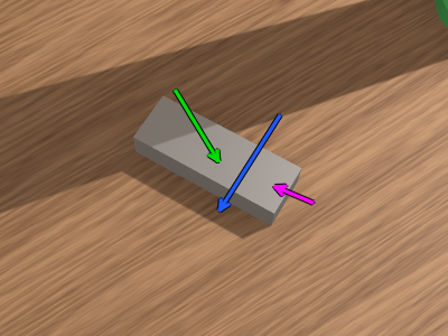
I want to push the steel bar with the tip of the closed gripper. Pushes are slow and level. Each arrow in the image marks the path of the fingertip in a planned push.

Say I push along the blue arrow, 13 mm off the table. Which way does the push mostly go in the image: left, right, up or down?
down

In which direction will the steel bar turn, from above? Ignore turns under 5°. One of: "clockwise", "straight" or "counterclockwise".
clockwise
